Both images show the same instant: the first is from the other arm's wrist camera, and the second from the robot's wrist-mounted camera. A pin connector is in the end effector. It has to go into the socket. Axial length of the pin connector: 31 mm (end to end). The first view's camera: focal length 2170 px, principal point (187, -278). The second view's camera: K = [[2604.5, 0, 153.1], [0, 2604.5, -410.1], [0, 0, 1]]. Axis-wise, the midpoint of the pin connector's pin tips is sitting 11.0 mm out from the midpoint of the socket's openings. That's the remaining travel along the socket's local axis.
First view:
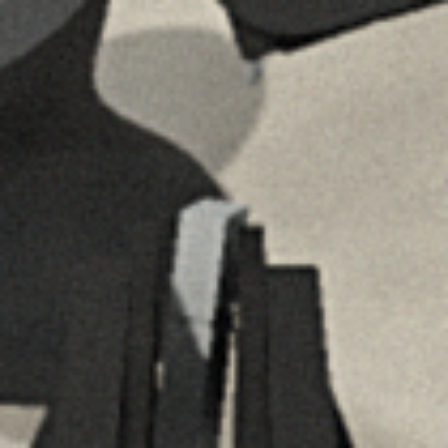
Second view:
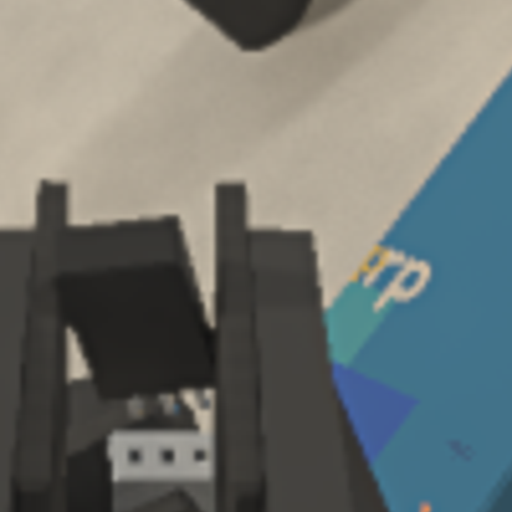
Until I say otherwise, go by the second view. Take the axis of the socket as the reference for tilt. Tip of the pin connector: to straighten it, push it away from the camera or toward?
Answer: Toward
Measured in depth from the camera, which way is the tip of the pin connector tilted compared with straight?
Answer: Away from the camera
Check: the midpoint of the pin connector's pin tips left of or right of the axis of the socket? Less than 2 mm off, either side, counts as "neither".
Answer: neither
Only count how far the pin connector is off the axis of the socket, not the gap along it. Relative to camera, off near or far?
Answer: Near
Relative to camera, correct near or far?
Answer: Far
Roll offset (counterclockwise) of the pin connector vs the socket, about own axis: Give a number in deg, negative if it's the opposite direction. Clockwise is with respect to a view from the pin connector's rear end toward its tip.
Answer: 2
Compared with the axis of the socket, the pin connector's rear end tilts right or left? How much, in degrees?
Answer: Left, 7°
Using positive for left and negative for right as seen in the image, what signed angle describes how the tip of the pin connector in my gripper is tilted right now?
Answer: -7°
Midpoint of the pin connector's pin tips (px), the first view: (250, 83)
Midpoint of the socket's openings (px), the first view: (216, 208)
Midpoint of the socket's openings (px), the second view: (168, 455)
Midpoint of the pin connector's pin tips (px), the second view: (170, 407)
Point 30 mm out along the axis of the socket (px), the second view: (173, 257)
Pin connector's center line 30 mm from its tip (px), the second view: (116, 251)
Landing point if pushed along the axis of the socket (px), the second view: (168, 475)
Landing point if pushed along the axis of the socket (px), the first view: (234, 211)
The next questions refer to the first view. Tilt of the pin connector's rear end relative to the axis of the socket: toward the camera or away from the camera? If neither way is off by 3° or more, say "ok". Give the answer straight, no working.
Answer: Toward
